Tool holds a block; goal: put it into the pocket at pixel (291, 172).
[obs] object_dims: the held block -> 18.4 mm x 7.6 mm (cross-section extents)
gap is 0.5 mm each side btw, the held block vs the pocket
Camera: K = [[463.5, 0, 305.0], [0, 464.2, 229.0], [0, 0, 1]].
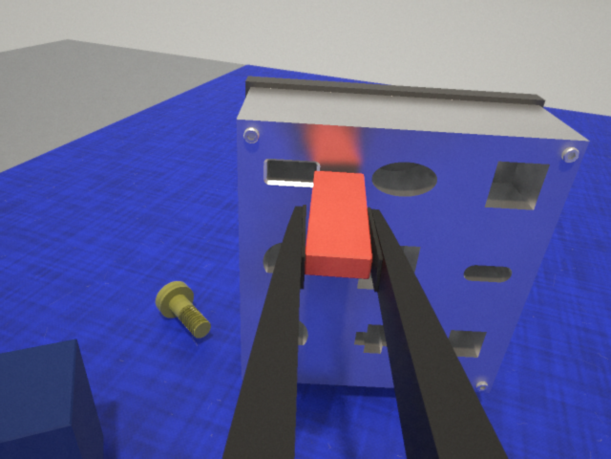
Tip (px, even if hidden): [338, 181]
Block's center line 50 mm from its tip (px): [337, 256]
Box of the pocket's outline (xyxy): [266, 161, 317, 184]
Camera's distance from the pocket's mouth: 18.0 cm
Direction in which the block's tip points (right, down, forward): [0.07, -0.52, 0.85]
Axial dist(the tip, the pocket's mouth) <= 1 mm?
No
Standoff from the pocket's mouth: 4.5 mm
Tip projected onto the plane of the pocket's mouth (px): [337, 176]
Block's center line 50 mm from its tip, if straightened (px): [346, 257]
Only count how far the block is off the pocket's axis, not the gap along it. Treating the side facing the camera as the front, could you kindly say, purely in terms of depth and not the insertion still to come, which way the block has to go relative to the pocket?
Toward the front
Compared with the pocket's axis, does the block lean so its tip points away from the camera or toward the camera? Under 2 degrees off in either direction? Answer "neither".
neither
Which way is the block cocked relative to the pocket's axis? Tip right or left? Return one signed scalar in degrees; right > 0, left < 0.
+3.0
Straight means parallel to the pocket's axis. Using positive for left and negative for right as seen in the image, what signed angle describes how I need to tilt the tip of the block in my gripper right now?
3.0°
